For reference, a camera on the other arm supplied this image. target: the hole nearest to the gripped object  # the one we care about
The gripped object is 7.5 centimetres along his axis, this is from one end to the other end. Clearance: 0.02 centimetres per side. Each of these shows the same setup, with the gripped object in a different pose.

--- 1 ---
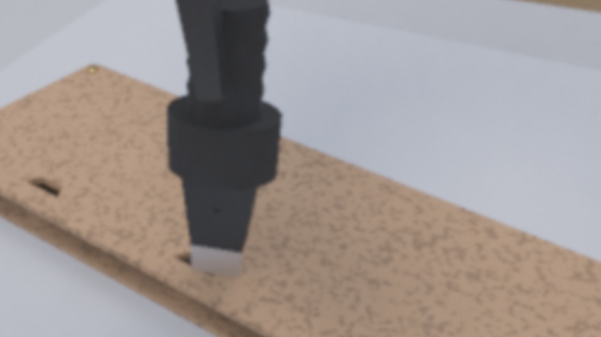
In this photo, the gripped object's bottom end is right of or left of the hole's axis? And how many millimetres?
5.4 mm right

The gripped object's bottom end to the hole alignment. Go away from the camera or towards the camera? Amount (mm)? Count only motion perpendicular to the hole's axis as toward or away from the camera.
4.3 mm away

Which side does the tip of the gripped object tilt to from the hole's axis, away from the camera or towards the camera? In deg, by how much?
0 deg

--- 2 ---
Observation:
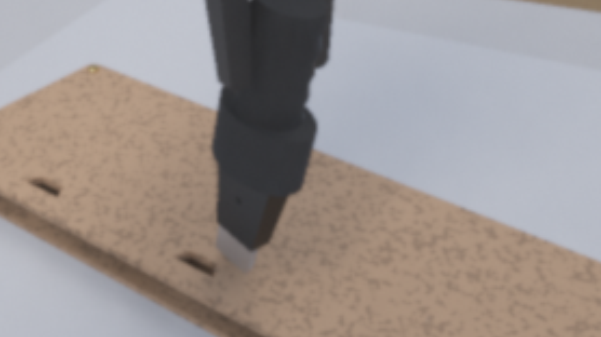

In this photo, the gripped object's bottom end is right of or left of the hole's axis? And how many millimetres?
10.7 mm right

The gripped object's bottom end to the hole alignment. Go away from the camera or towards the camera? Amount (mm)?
1.3 mm away

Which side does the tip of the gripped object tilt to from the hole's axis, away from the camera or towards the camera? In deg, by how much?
5 deg away

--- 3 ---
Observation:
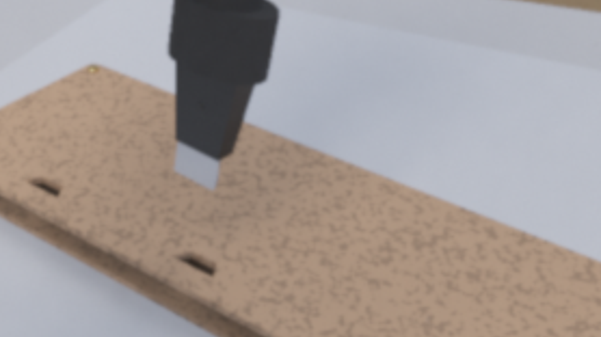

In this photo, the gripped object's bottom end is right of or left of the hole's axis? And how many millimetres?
0.2 mm left

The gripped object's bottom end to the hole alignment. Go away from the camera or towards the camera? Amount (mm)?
6.9 mm towards

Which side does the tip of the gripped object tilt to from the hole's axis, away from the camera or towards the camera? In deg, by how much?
3 deg towards

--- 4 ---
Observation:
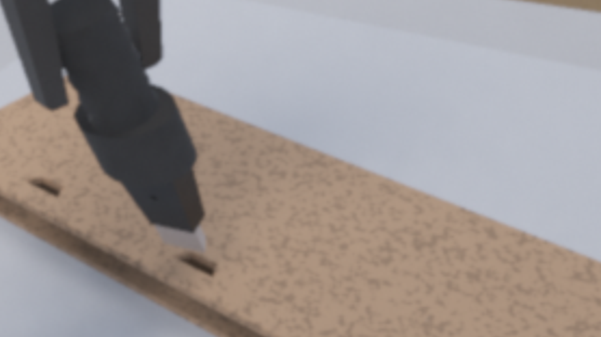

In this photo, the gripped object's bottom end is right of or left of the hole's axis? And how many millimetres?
2.7 mm left

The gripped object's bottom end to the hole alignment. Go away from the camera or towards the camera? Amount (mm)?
0.7 mm away

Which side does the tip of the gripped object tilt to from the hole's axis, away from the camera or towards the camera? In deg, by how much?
11 deg away

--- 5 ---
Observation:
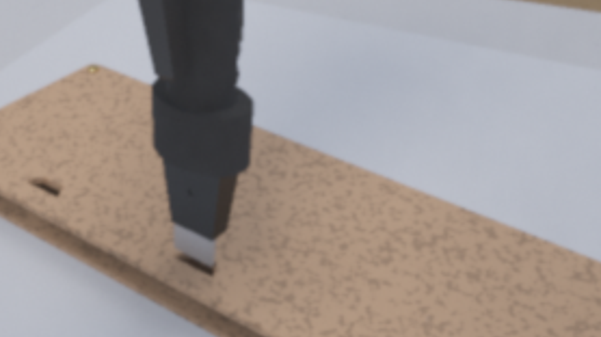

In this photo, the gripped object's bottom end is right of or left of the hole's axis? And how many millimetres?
0.0 mm

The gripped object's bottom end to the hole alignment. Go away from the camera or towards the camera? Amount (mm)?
0.0 mm

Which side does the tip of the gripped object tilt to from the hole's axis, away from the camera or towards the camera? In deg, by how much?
0 deg

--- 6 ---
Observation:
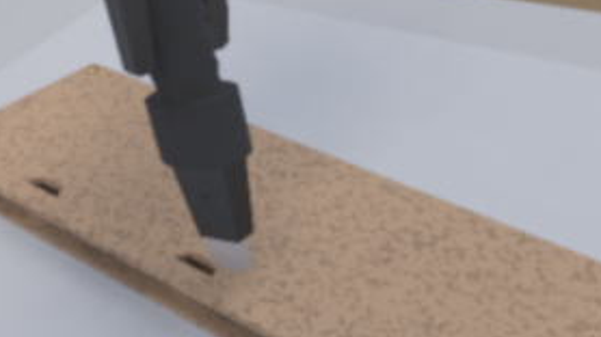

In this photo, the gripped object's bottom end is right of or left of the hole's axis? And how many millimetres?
10.0 mm right

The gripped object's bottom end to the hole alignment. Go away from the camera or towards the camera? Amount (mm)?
6.9 mm away

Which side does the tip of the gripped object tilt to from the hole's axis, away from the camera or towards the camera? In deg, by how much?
11 deg towards

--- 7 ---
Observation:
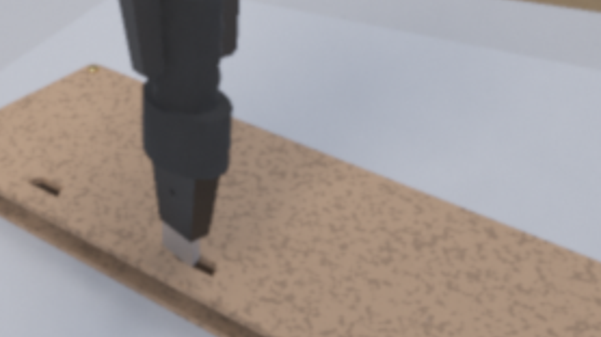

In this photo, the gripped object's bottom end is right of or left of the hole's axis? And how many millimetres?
4.1 mm left

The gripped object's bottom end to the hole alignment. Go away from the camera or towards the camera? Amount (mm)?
3.3 mm towards

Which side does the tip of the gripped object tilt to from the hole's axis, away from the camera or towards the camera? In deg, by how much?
0 deg

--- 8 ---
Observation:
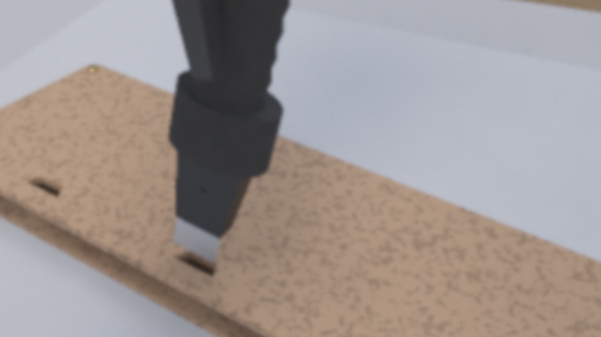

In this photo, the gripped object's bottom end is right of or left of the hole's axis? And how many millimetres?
0.1 mm left

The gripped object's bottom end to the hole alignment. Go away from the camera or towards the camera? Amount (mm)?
0.1 mm away

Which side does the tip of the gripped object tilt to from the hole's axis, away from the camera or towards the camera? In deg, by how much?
2 deg away
